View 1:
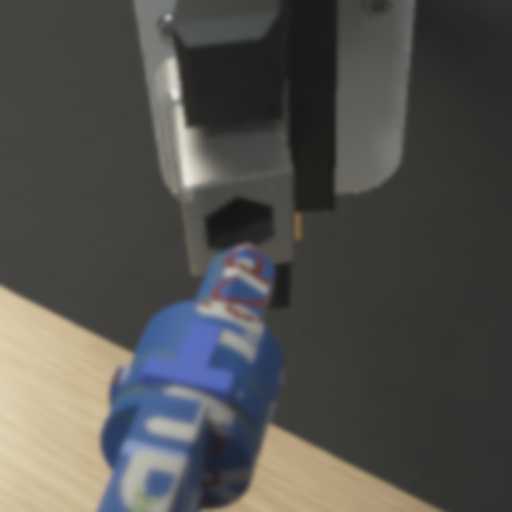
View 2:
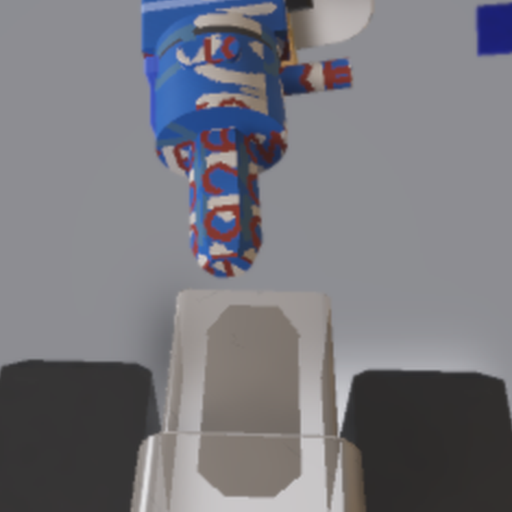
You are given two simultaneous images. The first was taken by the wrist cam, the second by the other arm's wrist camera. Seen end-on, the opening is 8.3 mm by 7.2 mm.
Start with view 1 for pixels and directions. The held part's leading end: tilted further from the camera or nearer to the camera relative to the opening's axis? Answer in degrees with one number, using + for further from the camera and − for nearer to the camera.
6
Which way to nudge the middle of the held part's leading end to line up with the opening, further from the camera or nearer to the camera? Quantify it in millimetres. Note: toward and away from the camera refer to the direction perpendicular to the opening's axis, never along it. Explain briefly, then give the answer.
View 1: leading end at (247, 262), opening at (239, 227)
View 2: leading end at (227, 267), opening at (253, 334)
Let g be the gap along the axis, d the offset away from view 1's camera, and s the offset to the right in view 1
s ≈ 0.2 mm
In view 1 it looks 3.7 mm out along the axis: 0.65 g + 0.76 d = 3.7
In view 2 it looks -2.7 mm across the axis (right is positive): 1.0 d - 0.06 s = -2.7
Solving: g = 8.8 mm, d = -2.7 mm
So: further, 2.7 mm
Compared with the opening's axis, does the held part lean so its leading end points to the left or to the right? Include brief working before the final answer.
Leading end at (247, 262)
30 mm back along its center line: (166, 479)
If it were straight, that would be at (286, 499)
The difference has a component of 114.0 px to the left
At about 11.8 px/mm, that's 114.0 / 11.8 = 9.7 mm
Its back end leans asin(9.7 / 30) = 19° that way, so its leading end points to the right
So: right
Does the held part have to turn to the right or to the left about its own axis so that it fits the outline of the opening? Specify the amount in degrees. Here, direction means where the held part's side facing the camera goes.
left, 9°
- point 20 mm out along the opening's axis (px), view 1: (260, 357)
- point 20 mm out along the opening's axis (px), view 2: (256, 198)
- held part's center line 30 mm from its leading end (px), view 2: (216, 40)
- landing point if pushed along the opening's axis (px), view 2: (223, 333)
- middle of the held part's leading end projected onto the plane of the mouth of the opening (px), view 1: (238, 208)
